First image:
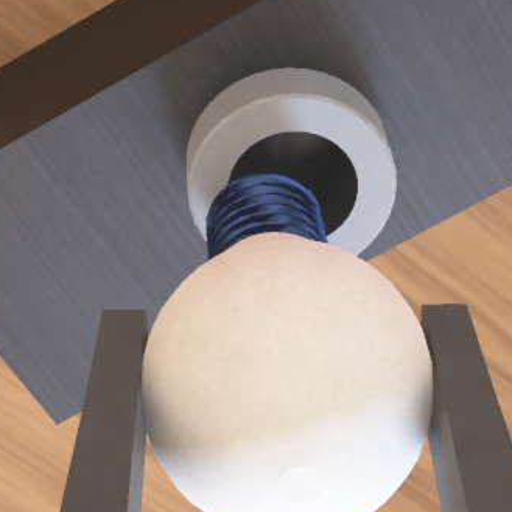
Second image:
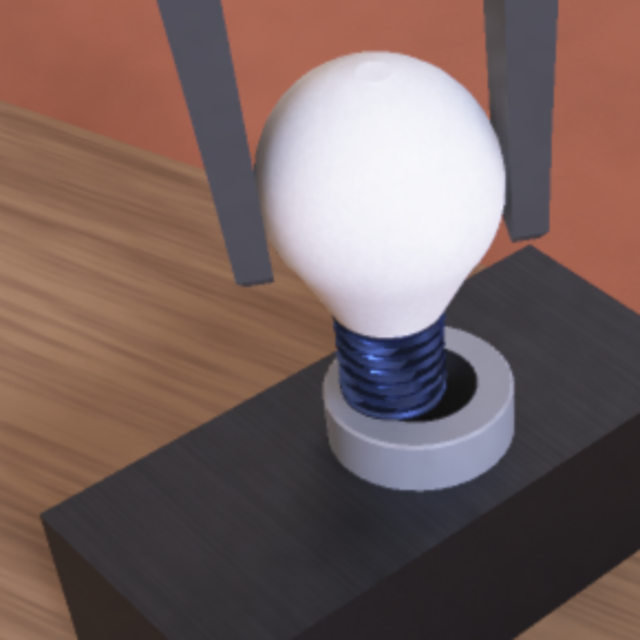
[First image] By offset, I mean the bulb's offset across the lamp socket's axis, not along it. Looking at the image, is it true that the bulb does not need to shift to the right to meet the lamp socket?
No

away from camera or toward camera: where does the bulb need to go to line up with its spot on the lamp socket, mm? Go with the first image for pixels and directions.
toward camera, 2.3 mm

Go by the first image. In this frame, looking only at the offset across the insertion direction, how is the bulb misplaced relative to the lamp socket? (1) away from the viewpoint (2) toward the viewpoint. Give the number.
1

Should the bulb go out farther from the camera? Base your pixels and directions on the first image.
No
